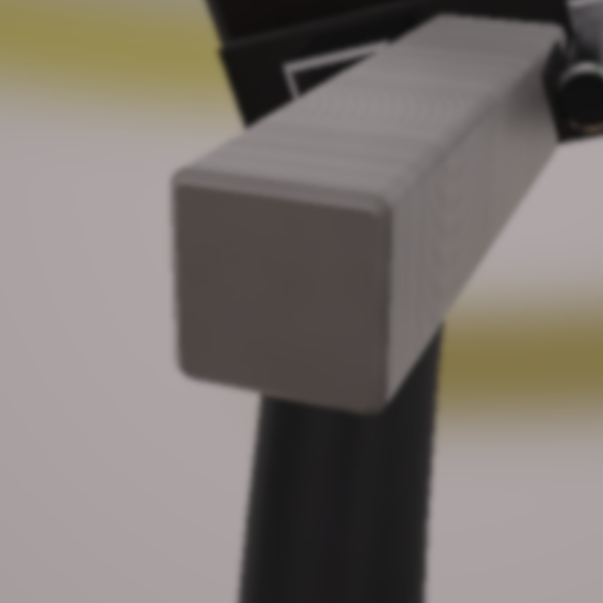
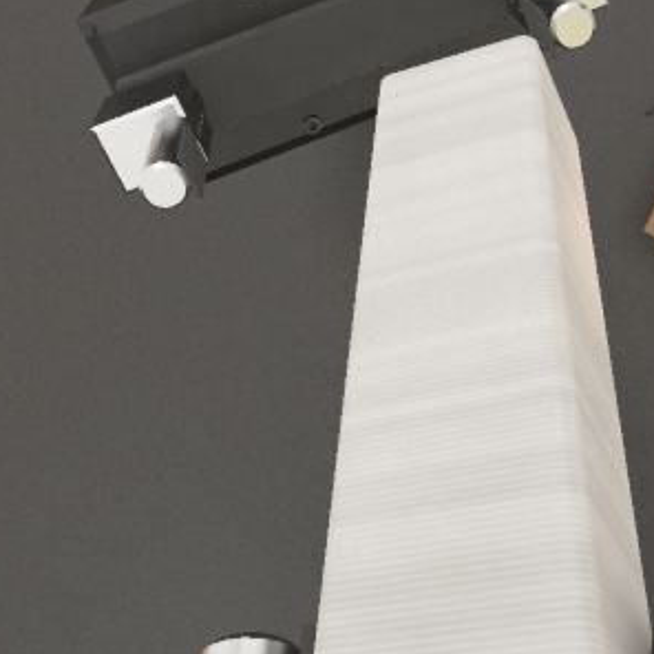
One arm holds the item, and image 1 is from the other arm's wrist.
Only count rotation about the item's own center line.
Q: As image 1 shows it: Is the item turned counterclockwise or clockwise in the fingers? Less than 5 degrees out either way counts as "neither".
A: Clockwise
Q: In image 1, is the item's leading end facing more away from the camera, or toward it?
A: Toward
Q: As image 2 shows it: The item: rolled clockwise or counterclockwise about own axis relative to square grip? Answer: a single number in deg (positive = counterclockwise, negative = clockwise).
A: 17
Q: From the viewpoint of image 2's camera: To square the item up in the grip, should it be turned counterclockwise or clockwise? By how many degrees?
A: Clockwise, 17 degrees
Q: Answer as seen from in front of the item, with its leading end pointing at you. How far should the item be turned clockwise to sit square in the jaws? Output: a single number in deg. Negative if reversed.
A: -17
